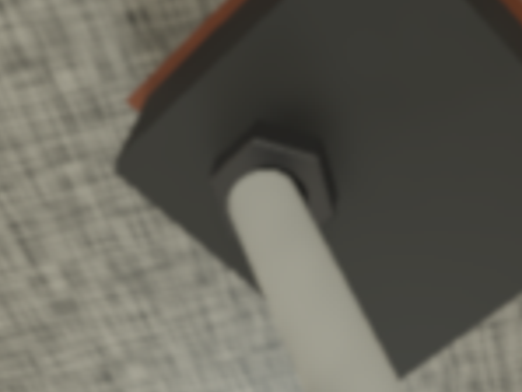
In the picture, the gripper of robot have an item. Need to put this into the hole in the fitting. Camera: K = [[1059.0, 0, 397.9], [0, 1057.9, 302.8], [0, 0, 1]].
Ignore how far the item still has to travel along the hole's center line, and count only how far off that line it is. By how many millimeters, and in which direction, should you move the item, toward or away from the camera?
5 mm away from the camera
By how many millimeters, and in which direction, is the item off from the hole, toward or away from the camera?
5 mm toward the camera
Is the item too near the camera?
Yes
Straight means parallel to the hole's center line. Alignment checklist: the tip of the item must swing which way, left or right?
right
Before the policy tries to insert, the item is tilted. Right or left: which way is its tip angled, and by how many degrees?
Left, 18 degrees
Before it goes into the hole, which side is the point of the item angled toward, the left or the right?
It's angled toward the left.
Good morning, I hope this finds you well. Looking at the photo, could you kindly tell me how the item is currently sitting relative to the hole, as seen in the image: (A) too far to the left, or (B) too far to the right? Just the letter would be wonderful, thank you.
A
